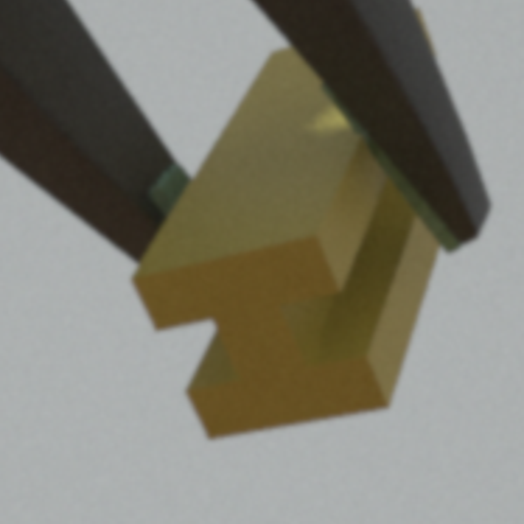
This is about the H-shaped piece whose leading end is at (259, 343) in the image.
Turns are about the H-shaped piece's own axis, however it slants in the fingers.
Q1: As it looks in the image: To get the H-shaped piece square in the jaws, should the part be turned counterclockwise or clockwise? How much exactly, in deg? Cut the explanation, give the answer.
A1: Counterclockwise, 17°
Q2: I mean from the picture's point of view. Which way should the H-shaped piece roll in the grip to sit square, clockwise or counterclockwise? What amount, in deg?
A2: Counterclockwise, 17°
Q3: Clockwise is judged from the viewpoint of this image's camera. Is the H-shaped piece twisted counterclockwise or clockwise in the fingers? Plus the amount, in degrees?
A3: Clockwise, 17°
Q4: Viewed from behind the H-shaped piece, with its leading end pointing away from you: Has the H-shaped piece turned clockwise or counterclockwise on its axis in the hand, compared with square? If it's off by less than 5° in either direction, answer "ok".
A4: Counterclockwise
